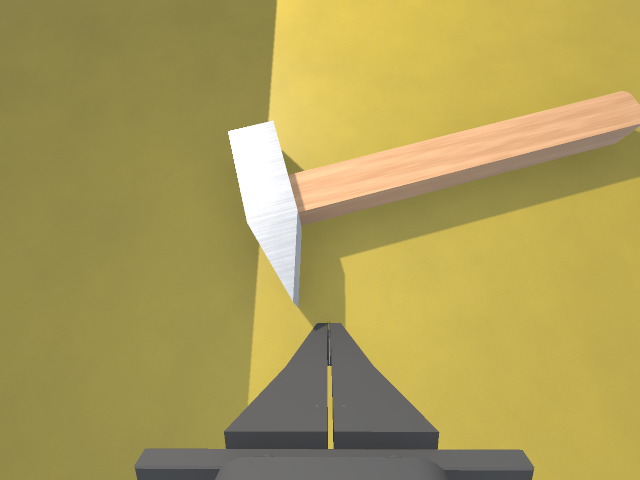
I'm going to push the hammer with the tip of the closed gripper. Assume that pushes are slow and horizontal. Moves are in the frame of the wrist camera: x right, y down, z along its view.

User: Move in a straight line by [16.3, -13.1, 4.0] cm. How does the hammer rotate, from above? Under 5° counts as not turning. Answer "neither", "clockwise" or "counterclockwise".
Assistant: counterclockwise
